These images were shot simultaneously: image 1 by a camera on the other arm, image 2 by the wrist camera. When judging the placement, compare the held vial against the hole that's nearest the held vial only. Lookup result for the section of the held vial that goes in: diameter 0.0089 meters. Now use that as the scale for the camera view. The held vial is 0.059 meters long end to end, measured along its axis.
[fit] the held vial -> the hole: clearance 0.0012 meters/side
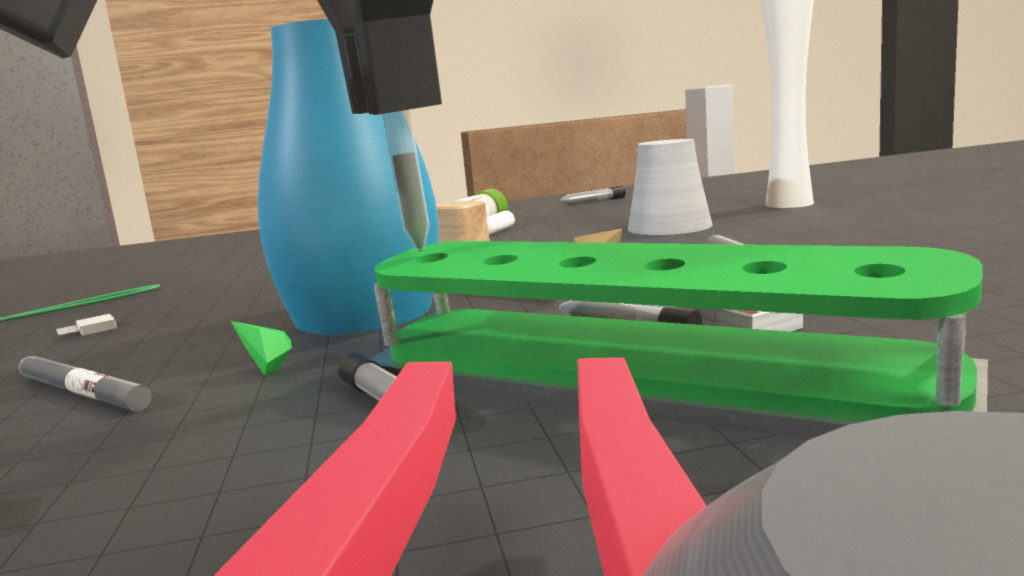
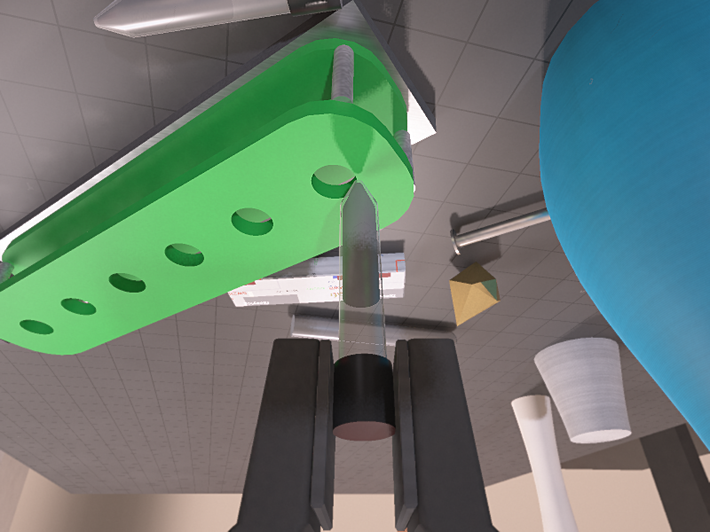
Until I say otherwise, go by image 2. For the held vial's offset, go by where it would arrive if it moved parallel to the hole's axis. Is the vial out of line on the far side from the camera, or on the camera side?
On the camera side, 1.9 mm.
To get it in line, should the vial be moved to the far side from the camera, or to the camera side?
To the far side from the camera, 1.9 mm.
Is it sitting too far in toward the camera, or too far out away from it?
Too far in toward the camera
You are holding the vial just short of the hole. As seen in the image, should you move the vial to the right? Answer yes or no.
No
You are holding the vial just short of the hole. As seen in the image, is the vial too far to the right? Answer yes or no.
Yes
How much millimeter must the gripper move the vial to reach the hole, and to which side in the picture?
5.9 mm to the left
